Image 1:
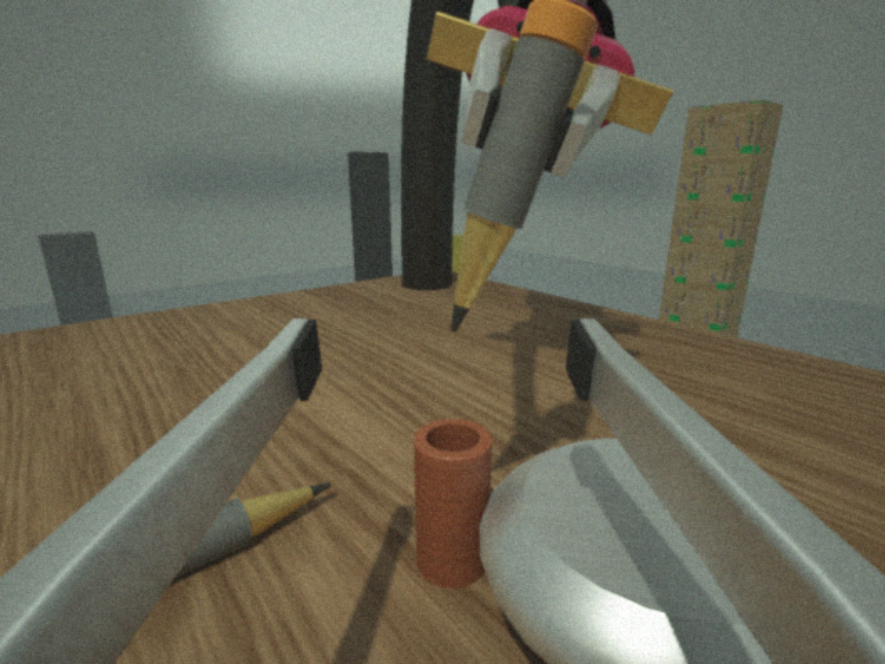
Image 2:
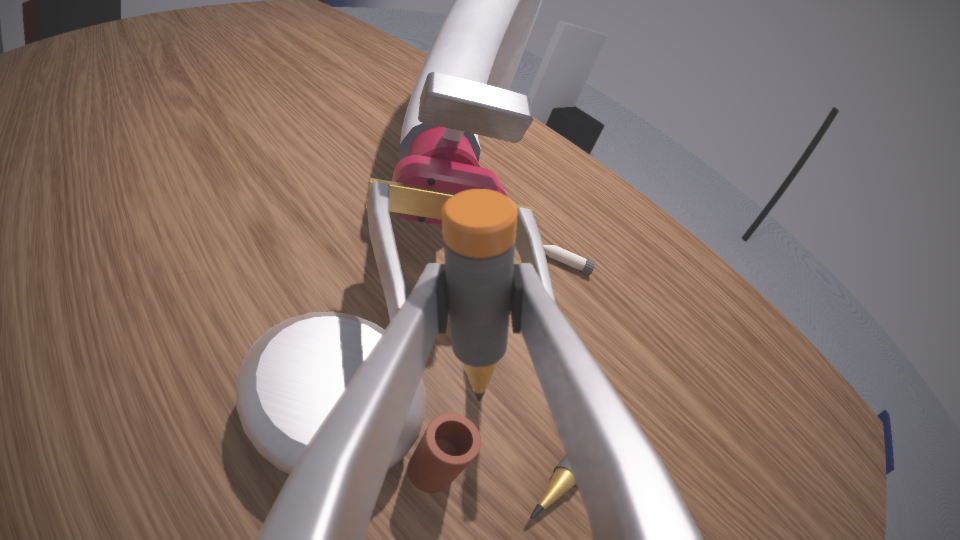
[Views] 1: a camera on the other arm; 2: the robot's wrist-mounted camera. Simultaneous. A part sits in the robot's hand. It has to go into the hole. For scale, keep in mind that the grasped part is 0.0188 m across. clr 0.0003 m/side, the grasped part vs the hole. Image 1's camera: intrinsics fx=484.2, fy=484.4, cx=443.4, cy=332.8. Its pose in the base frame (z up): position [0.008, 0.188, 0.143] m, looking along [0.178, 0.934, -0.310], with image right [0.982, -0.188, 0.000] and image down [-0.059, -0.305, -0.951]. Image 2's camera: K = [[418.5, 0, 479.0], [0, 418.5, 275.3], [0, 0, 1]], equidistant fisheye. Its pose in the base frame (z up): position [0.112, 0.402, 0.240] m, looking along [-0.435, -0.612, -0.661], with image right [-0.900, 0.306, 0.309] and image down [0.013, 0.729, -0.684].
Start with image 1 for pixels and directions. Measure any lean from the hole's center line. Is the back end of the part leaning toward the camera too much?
Yes
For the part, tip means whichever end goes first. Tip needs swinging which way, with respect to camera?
Toward the camera.
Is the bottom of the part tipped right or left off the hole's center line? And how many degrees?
left, 18°
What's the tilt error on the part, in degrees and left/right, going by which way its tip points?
18° left
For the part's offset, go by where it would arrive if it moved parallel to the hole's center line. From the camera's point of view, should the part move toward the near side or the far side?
Toward the far side.
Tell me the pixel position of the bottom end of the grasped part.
(453, 331)
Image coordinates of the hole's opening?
(452, 437)
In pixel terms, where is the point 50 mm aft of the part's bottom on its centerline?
(506, 179)
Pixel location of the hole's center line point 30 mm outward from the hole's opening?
(453, 358)
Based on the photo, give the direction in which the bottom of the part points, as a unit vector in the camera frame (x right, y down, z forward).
[-0.31, 0.89, 0.34]
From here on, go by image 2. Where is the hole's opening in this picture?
(454, 438)
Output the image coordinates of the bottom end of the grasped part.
(479, 398)
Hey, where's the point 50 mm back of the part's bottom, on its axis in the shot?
(479, 322)
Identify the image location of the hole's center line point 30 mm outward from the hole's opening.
(472, 411)
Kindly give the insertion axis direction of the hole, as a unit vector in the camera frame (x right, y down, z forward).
[-0.31, 0.68, 0.66]
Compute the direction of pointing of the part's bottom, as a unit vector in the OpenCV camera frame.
[0.00, 0.72, 0.70]
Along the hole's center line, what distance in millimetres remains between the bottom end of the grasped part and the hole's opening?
40.2 mm
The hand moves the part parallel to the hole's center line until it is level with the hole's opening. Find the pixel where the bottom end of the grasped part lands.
(454, 436)
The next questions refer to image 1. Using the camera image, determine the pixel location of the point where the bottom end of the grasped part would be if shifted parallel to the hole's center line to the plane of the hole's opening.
(452, 438)
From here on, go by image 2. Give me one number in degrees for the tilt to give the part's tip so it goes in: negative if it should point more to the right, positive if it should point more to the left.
+18°
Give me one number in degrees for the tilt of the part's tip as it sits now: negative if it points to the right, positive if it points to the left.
-18°
